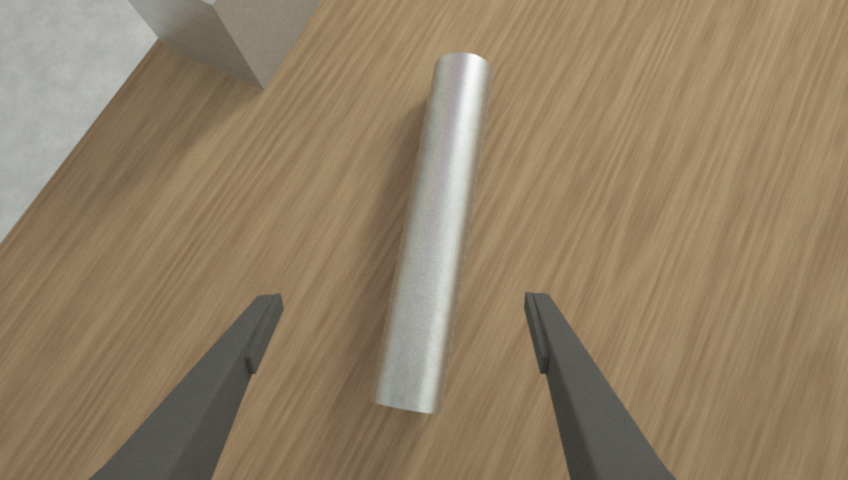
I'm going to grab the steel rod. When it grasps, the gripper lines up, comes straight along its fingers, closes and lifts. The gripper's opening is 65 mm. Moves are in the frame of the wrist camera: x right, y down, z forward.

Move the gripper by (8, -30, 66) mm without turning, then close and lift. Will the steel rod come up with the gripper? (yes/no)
no

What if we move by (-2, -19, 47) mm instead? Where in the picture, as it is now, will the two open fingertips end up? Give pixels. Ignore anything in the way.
(312, 233) and (492, 231)

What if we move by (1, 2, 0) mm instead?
(286, 309) and (528, 308)

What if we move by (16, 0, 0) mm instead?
(340, 300) and (582, 299)

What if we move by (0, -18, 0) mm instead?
(282, 233) and (524, 231)
